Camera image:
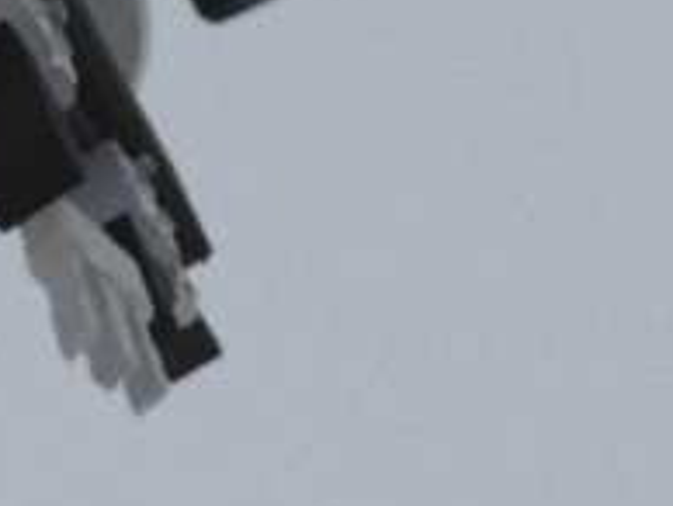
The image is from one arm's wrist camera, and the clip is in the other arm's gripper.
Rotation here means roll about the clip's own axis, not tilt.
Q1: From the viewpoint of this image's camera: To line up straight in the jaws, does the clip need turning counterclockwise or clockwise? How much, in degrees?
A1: clockwise, 14 degrees
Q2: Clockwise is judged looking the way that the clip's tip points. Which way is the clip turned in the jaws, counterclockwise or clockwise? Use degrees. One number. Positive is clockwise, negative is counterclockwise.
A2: +14
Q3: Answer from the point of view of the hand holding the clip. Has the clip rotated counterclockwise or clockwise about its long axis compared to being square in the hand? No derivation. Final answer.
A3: clockwise
